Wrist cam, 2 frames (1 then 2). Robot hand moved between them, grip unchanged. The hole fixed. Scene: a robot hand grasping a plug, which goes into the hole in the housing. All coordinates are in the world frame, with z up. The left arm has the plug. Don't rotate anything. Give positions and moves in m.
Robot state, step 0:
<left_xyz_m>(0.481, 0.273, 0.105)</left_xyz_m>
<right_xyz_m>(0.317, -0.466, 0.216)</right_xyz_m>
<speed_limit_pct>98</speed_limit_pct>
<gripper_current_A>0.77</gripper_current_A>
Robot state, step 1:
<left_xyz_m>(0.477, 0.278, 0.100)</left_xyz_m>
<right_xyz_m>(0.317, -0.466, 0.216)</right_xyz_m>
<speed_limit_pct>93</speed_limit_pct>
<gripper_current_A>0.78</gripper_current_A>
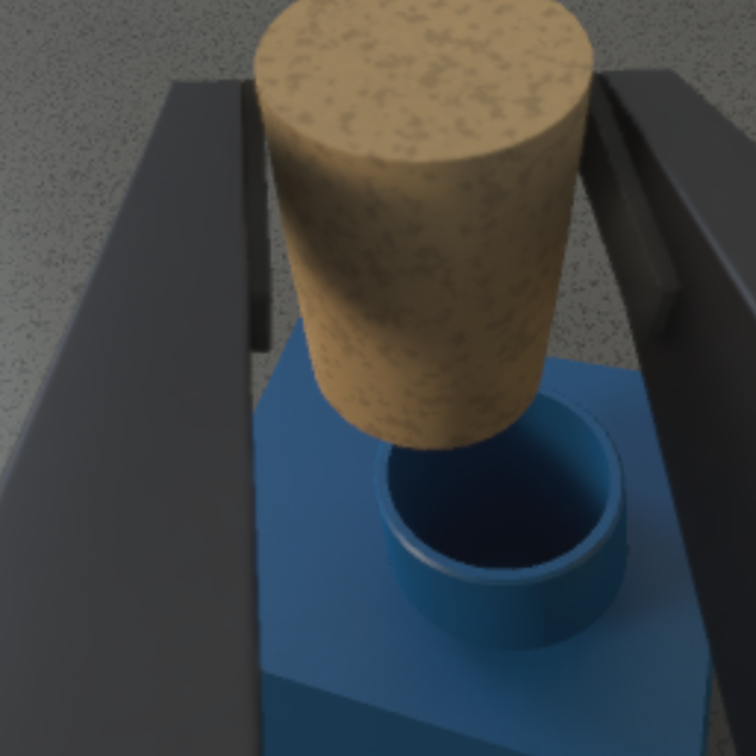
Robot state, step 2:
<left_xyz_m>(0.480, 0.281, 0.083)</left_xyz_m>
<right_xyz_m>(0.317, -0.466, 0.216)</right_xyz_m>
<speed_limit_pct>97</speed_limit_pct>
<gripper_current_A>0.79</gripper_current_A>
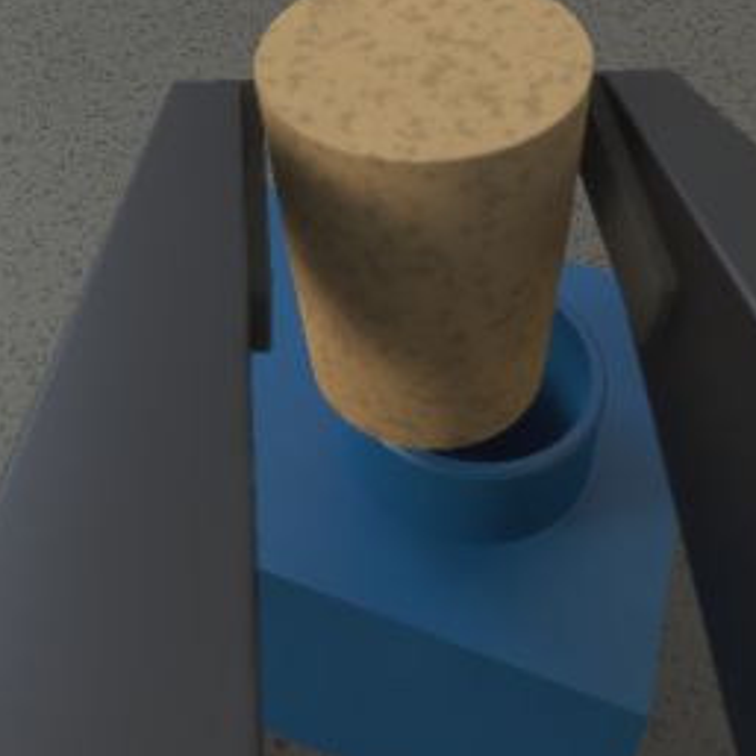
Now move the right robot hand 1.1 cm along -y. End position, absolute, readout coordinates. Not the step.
(0.317, -0.477, 0.216)

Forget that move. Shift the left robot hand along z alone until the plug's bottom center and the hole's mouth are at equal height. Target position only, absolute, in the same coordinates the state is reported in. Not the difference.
(0.480, 0.281, 0.074)
